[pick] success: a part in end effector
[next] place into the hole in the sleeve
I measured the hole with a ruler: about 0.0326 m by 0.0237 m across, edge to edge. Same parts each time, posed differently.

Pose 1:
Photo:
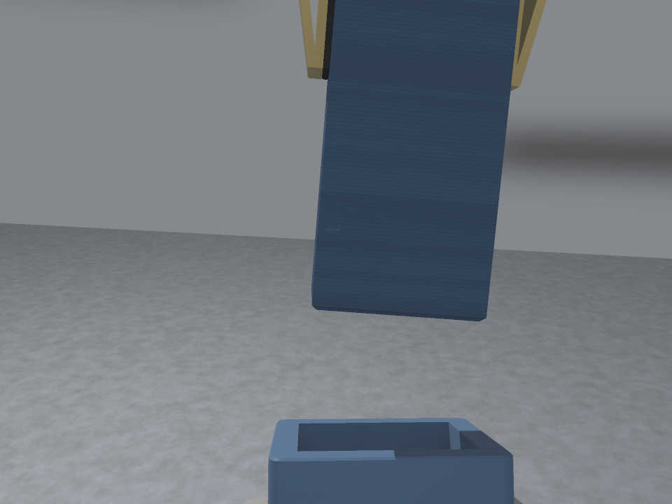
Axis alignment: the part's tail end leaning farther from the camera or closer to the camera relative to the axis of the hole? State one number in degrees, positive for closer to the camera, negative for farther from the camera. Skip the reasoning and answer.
10
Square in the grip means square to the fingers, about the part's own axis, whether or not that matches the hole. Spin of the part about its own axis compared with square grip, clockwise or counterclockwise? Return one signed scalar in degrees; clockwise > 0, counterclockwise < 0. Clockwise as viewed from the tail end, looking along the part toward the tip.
0
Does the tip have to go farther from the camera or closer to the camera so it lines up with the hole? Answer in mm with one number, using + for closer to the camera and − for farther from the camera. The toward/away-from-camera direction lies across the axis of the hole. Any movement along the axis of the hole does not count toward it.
0.0
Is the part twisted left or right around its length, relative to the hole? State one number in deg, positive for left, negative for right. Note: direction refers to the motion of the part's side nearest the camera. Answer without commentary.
0
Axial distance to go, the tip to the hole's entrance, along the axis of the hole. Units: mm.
25.5 mm

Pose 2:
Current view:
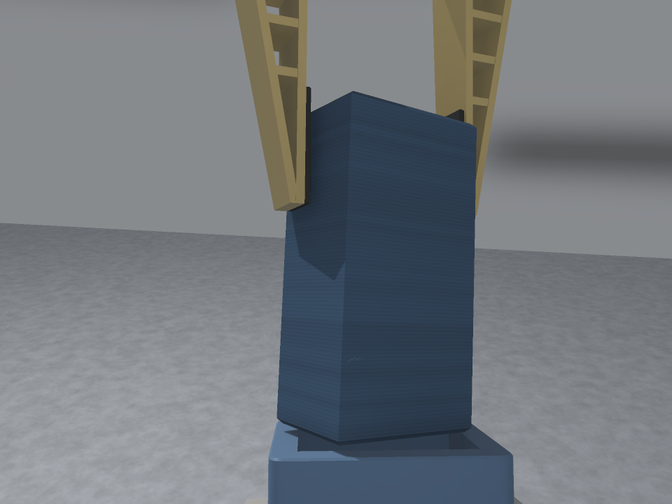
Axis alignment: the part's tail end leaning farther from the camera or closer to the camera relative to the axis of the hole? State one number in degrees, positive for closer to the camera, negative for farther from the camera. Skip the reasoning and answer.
-1
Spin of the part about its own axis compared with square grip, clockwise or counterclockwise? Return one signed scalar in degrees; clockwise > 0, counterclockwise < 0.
-10
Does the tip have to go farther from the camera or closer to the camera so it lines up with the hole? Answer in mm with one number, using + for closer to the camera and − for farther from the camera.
2.7
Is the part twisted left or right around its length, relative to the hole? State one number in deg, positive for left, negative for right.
-30
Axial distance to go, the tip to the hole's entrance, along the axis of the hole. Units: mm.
0.9 mm

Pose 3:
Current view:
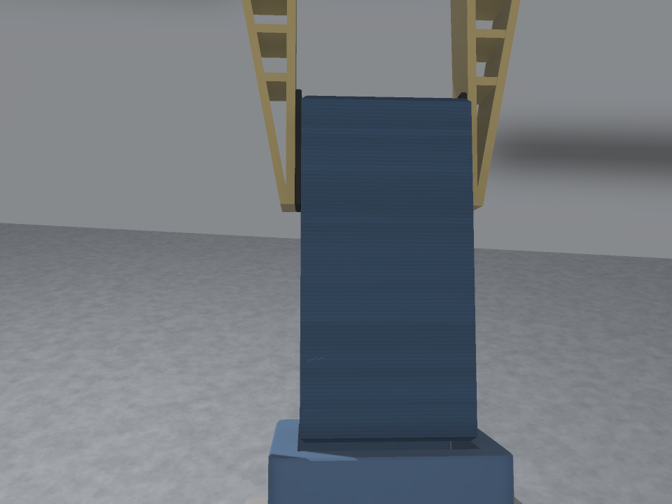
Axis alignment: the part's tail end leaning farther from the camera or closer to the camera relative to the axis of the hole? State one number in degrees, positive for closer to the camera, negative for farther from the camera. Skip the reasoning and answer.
0
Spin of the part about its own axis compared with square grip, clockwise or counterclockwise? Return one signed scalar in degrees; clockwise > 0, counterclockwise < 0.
0
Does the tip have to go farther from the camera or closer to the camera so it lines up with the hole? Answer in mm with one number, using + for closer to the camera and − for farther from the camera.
0.0
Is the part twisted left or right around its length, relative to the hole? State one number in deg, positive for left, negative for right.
0
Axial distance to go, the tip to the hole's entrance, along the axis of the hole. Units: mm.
1.1 mm

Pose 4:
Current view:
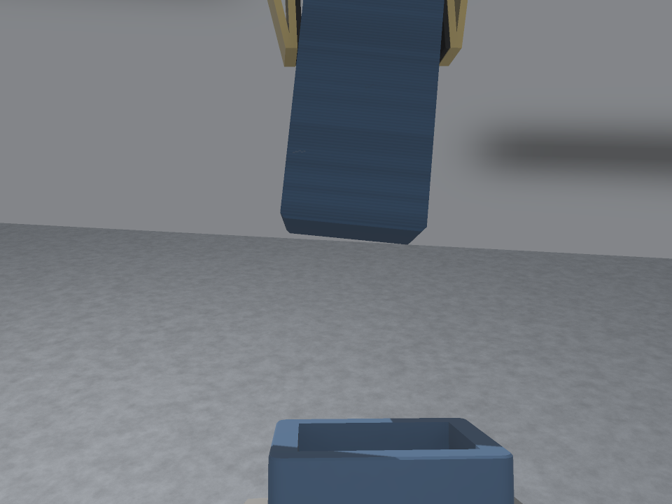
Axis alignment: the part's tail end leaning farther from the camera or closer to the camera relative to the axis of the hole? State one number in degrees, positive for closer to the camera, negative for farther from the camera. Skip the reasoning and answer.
-3
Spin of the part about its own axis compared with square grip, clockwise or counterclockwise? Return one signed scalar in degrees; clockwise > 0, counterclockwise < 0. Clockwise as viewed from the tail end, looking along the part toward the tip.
5
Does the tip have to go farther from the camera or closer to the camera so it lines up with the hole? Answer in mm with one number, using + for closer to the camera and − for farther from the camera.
18.9
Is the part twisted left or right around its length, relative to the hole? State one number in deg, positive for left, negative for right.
2
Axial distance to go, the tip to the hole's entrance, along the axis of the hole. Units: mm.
42.4 mm

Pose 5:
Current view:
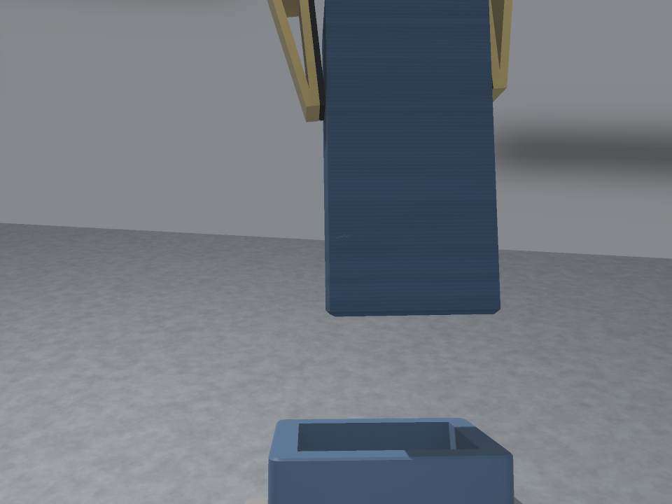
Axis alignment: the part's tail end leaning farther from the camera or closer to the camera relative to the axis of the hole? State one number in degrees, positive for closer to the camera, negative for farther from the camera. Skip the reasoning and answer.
0
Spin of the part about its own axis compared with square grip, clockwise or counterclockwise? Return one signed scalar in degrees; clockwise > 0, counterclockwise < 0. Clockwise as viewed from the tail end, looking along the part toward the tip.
0
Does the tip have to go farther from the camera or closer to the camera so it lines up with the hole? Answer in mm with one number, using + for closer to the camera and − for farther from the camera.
2.8
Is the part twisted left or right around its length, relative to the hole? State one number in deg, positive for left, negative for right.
0
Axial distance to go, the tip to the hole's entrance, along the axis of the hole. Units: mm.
23.6 mm

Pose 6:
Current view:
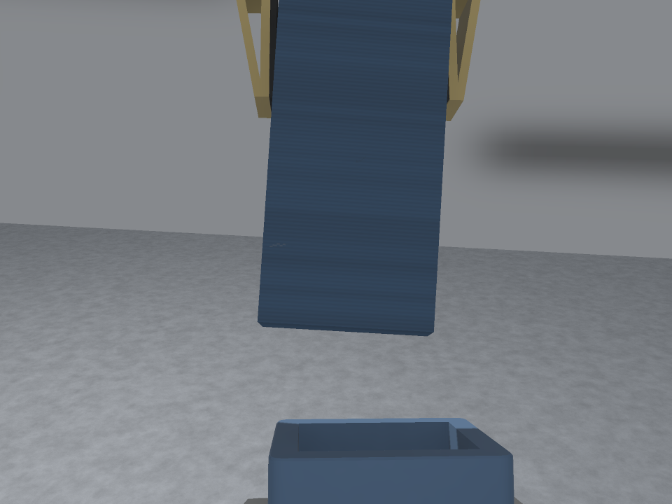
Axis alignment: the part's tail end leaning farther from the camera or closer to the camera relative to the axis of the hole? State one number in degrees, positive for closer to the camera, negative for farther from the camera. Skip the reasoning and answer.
2
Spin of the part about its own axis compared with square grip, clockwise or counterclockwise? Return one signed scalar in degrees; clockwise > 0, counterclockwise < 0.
0
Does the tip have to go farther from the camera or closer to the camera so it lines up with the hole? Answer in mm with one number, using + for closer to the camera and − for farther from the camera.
-0.8
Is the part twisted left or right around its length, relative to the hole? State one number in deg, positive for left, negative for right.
0
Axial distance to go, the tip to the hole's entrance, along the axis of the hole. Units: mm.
21.3 mm

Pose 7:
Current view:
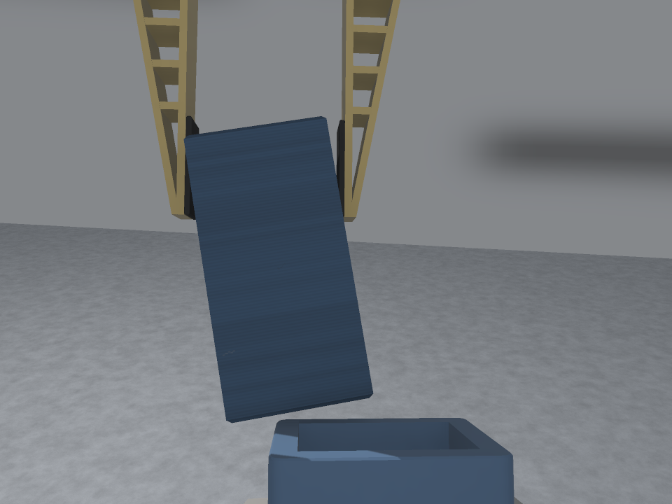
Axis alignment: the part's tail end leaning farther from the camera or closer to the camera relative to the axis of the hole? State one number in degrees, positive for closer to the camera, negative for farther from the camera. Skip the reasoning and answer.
0
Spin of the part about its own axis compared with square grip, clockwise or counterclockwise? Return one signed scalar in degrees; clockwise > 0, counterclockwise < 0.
0
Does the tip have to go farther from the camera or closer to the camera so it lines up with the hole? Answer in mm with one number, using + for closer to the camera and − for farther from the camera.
21.2
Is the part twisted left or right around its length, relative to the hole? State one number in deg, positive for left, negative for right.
-1
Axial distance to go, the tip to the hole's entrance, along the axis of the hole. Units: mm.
2.7 mm

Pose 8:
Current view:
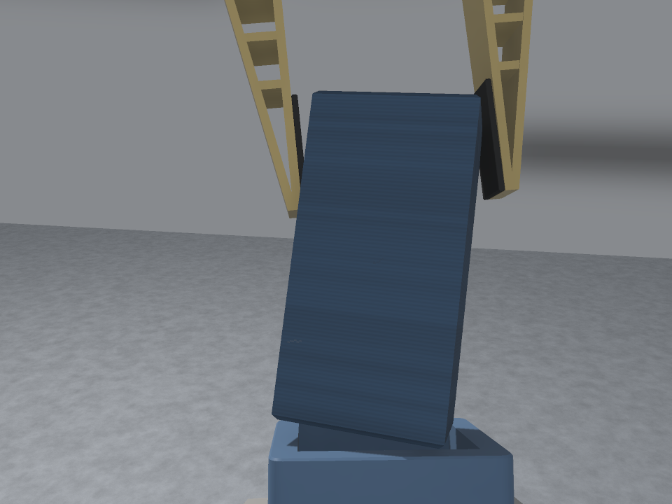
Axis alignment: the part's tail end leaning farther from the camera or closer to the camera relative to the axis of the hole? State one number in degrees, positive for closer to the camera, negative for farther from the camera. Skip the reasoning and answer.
-1
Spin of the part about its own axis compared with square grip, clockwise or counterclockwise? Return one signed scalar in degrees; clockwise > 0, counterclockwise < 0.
18
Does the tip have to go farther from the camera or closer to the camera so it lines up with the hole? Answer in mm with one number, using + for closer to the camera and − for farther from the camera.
-0.4
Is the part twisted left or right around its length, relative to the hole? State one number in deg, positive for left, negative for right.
18
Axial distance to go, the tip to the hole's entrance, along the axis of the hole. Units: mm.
2.2 mm
